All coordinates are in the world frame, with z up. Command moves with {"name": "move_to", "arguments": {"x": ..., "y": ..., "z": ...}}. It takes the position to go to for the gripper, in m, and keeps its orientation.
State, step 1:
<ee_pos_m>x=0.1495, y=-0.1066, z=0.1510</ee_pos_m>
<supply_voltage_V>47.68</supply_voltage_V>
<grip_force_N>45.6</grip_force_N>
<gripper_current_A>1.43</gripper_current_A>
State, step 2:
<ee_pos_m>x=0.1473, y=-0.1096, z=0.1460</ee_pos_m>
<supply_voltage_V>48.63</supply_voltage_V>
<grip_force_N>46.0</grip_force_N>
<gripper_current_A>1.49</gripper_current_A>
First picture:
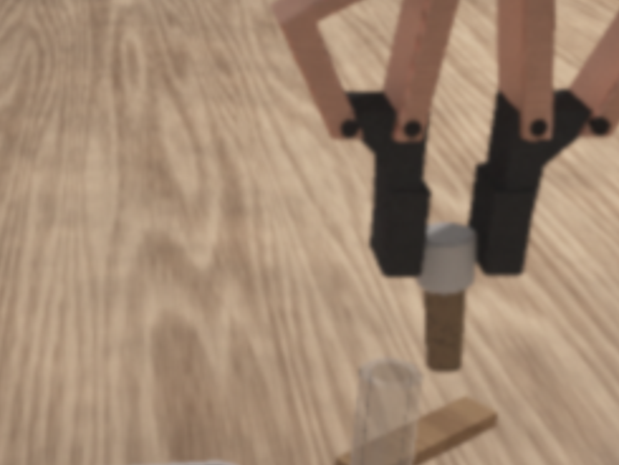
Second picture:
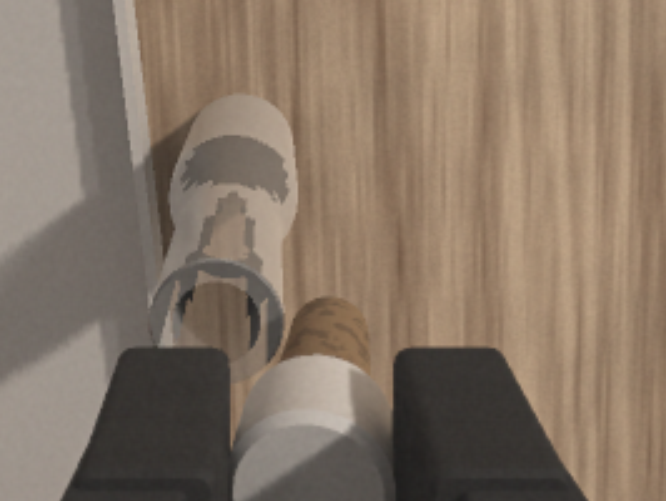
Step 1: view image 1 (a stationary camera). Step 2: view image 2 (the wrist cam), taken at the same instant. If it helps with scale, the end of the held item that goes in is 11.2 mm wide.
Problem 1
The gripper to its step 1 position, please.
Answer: {"name": "move_to", "arguments": {"x": 0.1495, "y": -0.1066, "z": 0.1510}}
